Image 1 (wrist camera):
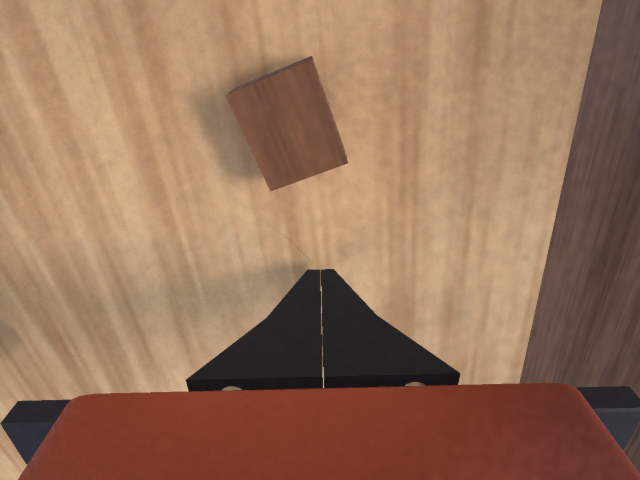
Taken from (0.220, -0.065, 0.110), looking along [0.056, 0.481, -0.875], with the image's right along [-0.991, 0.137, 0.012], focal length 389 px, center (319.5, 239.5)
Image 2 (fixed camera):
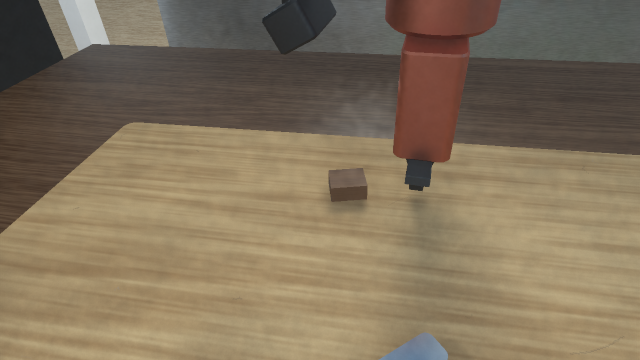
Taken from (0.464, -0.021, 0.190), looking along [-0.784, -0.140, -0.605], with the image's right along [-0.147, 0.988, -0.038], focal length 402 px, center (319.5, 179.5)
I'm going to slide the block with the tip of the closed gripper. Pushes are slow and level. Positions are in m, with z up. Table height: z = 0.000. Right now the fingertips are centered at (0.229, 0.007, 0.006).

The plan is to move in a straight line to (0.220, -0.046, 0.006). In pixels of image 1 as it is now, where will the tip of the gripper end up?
(326, 108)

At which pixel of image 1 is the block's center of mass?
(290, 125)

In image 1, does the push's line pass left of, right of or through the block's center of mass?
Right of it

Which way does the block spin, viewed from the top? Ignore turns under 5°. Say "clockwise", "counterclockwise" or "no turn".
counterclockwise

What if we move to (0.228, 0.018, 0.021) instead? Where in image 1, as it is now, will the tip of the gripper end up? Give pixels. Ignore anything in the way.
(328, 337)

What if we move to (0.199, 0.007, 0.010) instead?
(416, 275)

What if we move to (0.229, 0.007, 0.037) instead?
(322, 349)
